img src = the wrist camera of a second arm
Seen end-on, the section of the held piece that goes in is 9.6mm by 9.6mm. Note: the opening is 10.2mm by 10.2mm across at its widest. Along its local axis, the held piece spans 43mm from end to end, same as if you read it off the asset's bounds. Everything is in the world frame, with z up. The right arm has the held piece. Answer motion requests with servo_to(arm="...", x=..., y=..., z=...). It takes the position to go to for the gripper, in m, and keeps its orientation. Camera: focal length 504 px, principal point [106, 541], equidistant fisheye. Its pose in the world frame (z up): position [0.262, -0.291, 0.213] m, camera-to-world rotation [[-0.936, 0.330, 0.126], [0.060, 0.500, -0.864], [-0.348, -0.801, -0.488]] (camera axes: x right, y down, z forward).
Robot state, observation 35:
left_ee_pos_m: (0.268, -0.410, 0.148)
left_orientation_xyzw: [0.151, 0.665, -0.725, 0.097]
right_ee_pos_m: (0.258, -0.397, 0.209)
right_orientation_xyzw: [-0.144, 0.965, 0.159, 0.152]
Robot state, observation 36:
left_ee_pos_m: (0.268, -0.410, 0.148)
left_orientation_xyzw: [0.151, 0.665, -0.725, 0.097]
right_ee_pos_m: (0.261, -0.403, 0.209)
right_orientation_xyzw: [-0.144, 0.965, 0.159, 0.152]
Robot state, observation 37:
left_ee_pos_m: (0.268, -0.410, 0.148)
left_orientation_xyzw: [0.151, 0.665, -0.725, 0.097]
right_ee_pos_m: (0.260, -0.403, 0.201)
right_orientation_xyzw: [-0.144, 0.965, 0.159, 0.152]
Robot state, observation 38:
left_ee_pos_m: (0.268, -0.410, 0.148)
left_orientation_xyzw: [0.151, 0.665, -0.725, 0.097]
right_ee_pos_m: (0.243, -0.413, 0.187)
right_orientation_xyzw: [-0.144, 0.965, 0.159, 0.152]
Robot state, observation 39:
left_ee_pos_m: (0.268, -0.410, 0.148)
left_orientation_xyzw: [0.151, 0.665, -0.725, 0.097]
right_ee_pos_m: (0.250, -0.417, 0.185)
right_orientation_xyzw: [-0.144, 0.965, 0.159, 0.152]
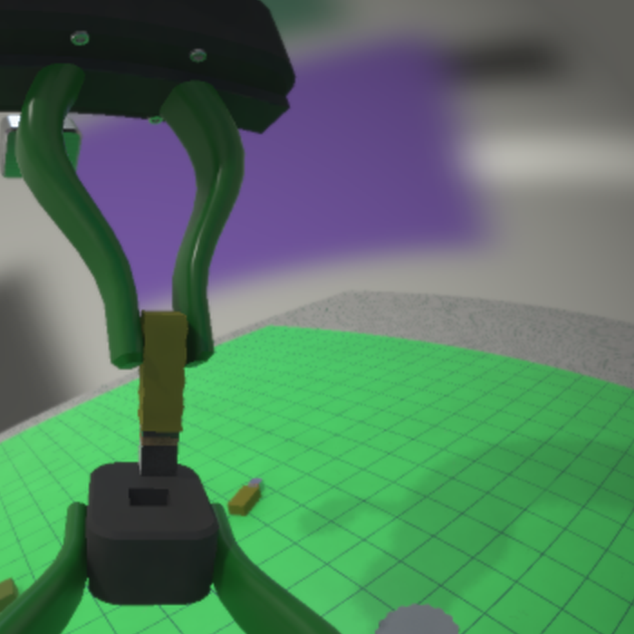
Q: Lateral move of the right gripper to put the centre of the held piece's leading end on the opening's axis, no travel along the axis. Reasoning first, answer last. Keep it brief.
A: Now at (0.250, -0.417, 0.185)
Move by (0.004, 0.017, 0.002)
x: 0.250 + 0.004 = 0.254
y: -0.417 + 0.017 = -0.400
z: 0.185 + 0.002 = 0.187
So: servo_to(arm="right", x=0.254, y=-0.400, z=0.187)
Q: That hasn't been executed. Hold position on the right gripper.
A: servo_to(arm="right", x=0.250, y=-0.417, z=0.185)
